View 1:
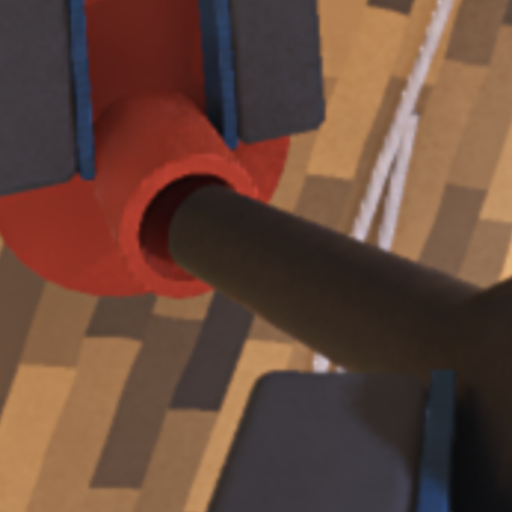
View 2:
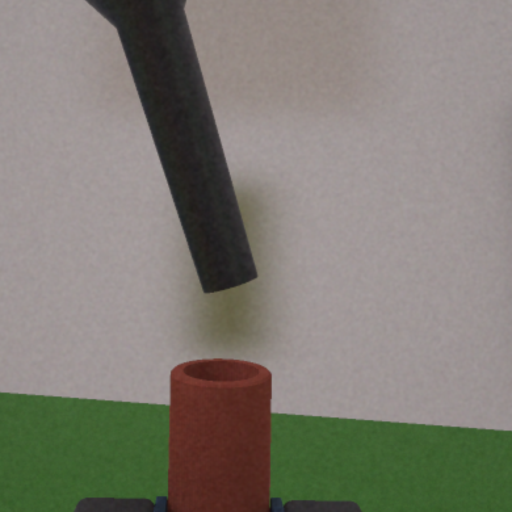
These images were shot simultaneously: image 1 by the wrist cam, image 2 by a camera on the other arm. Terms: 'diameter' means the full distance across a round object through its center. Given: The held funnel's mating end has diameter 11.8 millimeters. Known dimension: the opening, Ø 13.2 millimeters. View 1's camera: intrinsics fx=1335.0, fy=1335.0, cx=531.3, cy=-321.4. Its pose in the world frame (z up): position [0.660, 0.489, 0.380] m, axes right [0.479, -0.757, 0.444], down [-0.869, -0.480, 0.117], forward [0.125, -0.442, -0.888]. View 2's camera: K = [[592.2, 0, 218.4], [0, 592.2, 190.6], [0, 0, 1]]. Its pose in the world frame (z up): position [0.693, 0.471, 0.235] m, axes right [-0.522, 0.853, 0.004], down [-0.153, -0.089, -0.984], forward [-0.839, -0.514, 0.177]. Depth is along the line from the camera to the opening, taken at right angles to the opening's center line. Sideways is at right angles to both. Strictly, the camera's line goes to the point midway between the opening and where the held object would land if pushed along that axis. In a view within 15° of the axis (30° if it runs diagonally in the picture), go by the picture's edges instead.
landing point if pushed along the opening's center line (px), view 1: (180, 184)
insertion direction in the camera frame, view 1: [-0.43, 0.02, 0.90]
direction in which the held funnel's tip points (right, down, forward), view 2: [0.29, 0.96, -0.03]
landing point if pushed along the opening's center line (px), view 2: (229, 379)
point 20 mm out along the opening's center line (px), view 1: (229, 289)

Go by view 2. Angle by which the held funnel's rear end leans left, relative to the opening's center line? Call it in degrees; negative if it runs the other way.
18

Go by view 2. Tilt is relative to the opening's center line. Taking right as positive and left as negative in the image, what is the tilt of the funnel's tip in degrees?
18°
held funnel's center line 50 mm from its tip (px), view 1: (503, 377)
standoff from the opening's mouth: 16 mm

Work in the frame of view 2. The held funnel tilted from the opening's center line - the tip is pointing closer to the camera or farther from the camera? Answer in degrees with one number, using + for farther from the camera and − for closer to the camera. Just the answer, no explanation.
1

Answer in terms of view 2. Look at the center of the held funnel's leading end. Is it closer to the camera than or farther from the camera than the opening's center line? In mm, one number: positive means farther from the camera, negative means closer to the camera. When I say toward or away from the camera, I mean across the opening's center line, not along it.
-5
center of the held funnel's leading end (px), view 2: (230, 284)
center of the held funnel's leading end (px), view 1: (206, 228)
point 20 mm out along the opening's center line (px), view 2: (223, 254)
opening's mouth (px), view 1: (192, 226)
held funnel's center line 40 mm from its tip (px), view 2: (161, 53)

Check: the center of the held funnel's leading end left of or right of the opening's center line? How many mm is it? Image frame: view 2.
right, 1 mm

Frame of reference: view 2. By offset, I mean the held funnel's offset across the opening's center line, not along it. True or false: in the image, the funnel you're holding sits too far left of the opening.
False
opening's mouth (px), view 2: (221, 370)

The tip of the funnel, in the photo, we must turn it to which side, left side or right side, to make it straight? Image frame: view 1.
right
